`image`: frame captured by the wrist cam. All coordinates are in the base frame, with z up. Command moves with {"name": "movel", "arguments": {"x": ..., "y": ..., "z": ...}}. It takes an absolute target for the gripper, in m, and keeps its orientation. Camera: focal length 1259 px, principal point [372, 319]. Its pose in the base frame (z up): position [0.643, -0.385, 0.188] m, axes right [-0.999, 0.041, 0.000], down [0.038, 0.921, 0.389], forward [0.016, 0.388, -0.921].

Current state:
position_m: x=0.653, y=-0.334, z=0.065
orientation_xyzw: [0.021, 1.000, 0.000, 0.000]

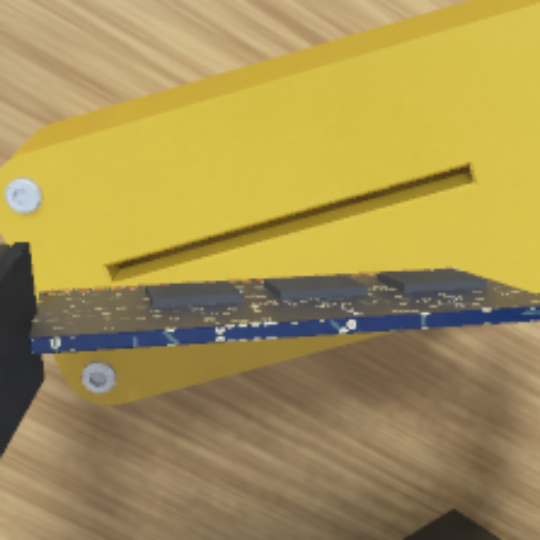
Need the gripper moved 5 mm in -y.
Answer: {"name": "movel", "arguments": {"x": 0.653, "y": -0.339, "z": 0.065}}
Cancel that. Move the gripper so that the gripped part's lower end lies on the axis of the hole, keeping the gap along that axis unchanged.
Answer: {"name": "movel", "arguments": {"x": 0.650, "y": -0.335, "z": 0.065}}
